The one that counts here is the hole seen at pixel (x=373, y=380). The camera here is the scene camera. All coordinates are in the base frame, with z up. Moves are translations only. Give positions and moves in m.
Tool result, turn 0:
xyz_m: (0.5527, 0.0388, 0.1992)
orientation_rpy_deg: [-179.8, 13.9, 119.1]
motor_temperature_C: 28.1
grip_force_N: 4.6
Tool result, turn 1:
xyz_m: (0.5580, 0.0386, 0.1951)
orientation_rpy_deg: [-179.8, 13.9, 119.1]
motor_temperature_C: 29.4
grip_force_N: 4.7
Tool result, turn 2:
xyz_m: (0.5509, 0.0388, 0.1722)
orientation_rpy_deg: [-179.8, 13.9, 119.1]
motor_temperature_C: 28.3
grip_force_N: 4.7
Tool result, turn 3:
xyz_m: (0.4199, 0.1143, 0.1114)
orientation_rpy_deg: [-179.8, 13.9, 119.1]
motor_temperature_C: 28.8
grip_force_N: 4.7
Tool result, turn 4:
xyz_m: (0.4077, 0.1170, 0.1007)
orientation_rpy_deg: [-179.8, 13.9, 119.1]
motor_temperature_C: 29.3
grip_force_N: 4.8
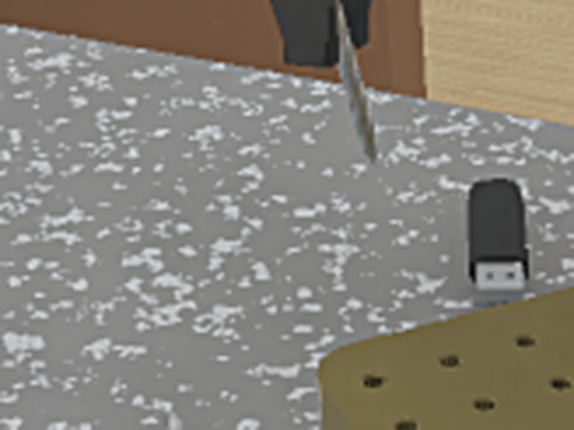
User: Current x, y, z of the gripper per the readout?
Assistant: (0.4077, 0.1170, 0.1007)
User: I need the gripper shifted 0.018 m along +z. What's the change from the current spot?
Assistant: (0.0000, 0.0000, 0.0180)
